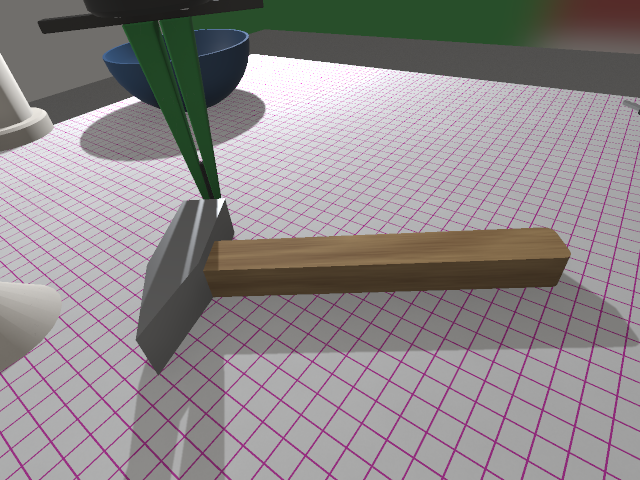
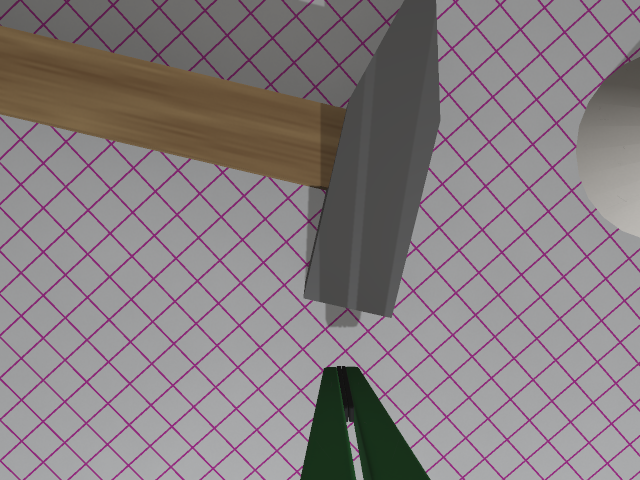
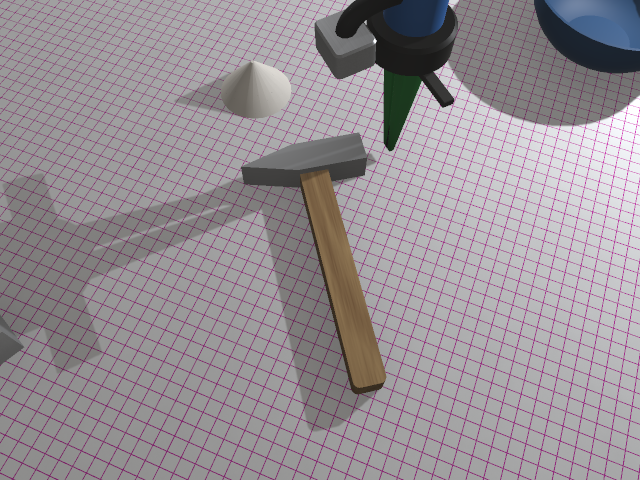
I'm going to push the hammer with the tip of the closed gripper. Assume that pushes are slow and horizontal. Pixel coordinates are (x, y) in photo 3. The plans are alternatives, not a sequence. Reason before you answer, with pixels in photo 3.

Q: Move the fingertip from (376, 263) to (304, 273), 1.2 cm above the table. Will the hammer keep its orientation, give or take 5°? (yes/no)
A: Center of mass: (317, 173)
Looking along the push, its line passes 9.7 cm left of the center of mass.
Pushing on the left turns it clockwise.
Answer: no

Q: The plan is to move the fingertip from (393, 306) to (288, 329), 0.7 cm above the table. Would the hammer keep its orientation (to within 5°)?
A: Center of mass: (317, 173)
Looking along the push, its line passes 13.8 cm left of the center of mass.
Pushing on the left turns it clockwise.
Answer: No.

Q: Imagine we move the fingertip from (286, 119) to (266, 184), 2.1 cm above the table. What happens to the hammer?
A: Center of mass: (317, 173)
Looking along the push, its line passes 4.0 cm right of the center of mass.
Pushing on the right turns it counterclockwise.
Answer: It slides, and turns counterclockwise by about 25° (seen from above).
